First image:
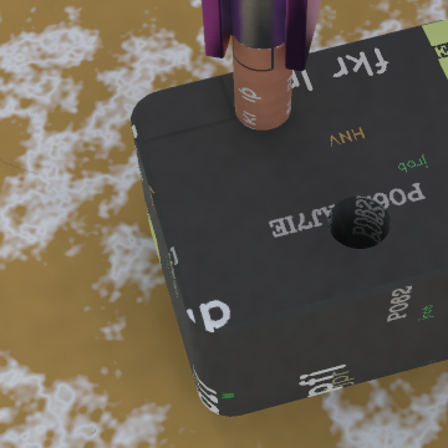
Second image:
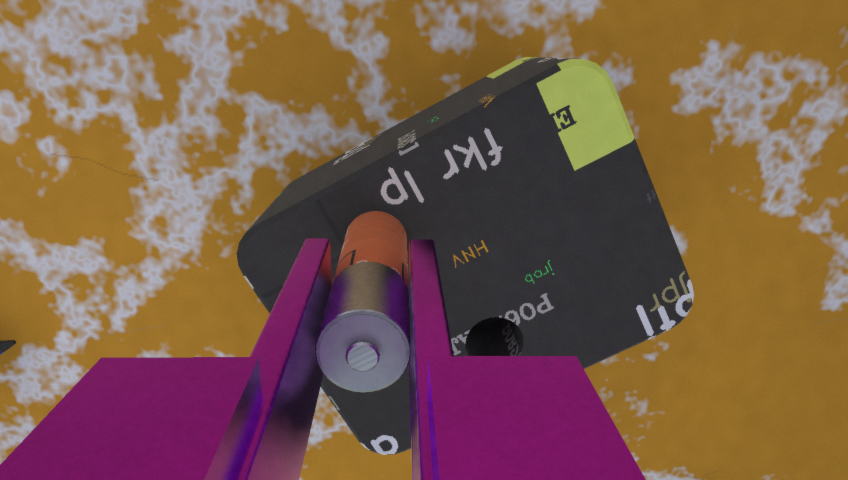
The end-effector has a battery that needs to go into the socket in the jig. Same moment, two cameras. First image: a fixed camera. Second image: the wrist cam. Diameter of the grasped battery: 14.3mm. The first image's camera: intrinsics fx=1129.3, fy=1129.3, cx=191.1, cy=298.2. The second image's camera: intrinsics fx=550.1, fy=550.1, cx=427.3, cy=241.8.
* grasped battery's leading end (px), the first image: (263, 108)
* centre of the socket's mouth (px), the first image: (359, 222)
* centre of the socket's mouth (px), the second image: (494, 343)
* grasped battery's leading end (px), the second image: (376, 239)
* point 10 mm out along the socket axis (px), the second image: (500, 364)
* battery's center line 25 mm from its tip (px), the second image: (371, 283)
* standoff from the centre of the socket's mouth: 1.2 mm
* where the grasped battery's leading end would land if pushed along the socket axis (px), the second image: (376, 238)
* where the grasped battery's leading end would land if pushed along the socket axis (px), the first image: (263, 111)
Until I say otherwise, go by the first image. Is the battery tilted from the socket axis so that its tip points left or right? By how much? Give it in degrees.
0.4° left
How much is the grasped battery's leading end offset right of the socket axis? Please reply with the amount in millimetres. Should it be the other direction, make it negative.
-24.8
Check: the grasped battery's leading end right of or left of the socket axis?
left
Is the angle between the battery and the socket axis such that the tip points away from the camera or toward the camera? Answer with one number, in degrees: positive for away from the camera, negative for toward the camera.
1.1
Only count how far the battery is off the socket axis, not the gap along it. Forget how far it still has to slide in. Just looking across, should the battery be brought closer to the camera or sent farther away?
closer
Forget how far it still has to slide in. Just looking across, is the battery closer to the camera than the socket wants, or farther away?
farther away
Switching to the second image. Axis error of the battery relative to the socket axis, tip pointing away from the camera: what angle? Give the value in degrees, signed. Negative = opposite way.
-1.1
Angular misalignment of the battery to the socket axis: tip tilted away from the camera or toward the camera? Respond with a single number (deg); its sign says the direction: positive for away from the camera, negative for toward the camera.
-1.1
